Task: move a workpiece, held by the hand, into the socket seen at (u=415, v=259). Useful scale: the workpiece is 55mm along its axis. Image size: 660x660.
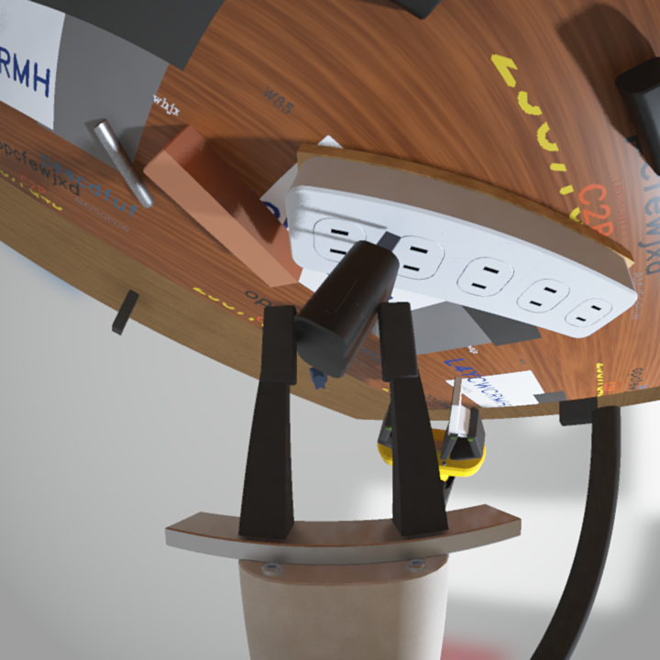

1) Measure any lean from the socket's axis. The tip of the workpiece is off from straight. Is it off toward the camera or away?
away
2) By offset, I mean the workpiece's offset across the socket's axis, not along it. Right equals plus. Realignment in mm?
10.4 mm
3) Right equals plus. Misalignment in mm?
-10.4 mm
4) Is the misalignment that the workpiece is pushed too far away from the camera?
No
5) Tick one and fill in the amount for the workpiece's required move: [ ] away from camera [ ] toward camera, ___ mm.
Away from camera, 9.2 mm
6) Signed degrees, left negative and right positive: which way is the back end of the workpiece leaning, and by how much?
-17°
